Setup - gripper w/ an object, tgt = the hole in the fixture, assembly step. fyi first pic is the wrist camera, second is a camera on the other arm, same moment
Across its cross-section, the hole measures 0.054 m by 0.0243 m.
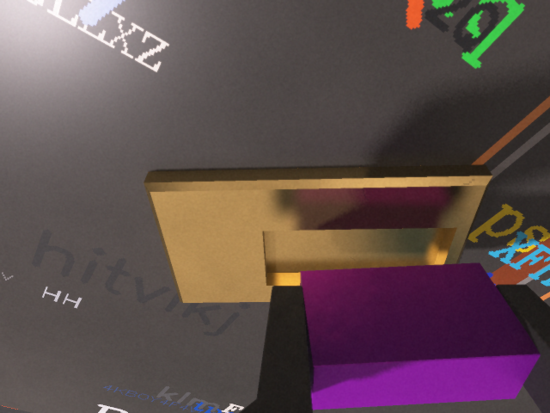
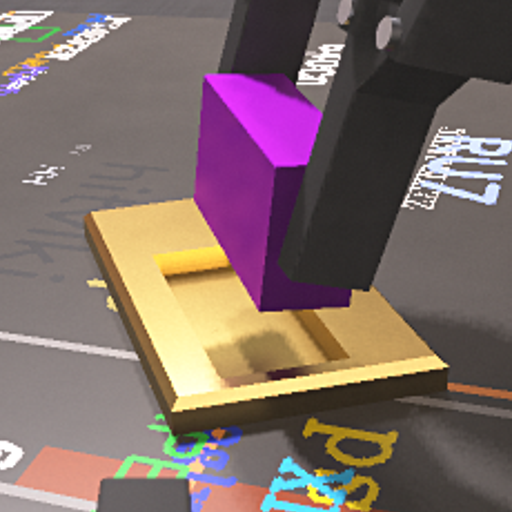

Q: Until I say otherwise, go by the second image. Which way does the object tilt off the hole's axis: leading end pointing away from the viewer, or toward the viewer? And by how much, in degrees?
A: 1 degree away

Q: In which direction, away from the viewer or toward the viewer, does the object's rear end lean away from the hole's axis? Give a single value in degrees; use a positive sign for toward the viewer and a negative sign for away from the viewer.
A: +1

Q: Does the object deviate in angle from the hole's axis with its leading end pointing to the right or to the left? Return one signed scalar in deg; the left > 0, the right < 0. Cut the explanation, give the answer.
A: +6

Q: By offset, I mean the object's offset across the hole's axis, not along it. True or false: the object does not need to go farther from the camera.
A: False

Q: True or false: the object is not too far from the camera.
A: True
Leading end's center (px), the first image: [385, 288]
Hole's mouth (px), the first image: [354, 258]
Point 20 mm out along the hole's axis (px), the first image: [365, 316]
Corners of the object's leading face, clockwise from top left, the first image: [300, 270], [479, 262], [463, 305], [299, 313]
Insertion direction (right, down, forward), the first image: [0.01, -0.65, 0.76]
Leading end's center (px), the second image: [265, 250]
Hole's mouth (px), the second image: [241, 301]
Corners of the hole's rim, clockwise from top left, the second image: [151, 255], [259, 240], [350, 358], [220, 379]
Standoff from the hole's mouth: 13.5 mm
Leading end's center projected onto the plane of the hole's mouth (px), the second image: [265, 313]
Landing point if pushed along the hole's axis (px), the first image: [376, 251]

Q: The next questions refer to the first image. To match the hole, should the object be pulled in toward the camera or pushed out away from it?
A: Pushed out

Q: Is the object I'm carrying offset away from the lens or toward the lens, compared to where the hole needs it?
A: It's offset toward the lens.
